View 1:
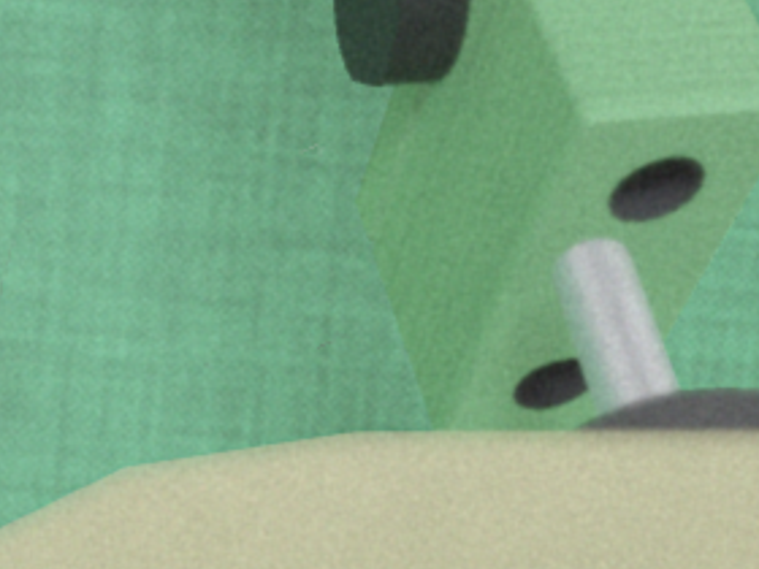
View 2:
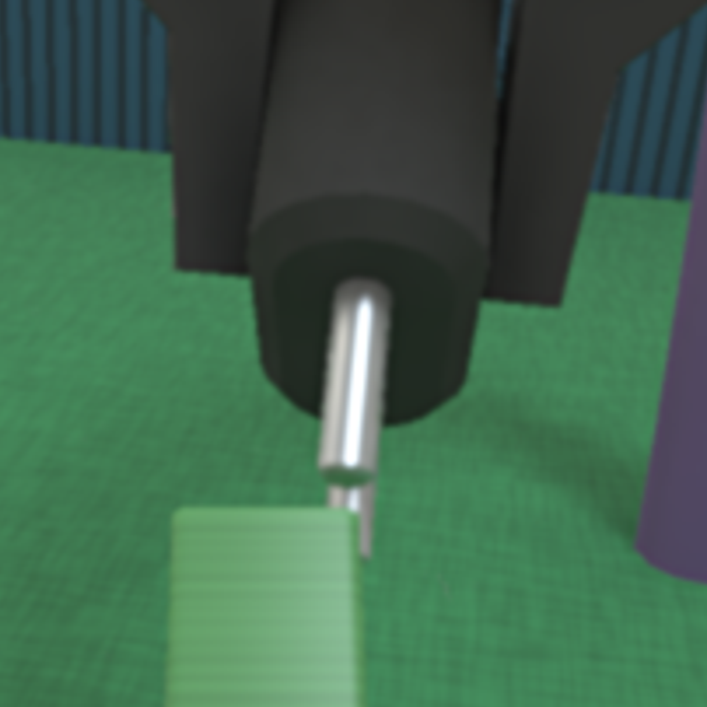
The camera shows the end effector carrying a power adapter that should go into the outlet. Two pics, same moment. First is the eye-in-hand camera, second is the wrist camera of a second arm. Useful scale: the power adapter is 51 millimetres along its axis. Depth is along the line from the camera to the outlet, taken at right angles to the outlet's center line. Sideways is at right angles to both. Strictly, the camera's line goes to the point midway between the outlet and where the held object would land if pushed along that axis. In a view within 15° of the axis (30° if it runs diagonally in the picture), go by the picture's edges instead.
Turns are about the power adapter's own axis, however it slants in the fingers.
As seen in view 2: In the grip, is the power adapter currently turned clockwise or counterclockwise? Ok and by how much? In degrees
Counterclockwise, 3°

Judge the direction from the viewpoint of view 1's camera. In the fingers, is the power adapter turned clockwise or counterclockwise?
Clockwise

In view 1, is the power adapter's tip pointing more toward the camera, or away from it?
Away

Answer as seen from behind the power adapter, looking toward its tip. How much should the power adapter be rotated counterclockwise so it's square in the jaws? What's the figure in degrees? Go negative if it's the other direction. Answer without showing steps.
+3

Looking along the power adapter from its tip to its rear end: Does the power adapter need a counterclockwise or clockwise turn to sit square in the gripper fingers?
Clockwise
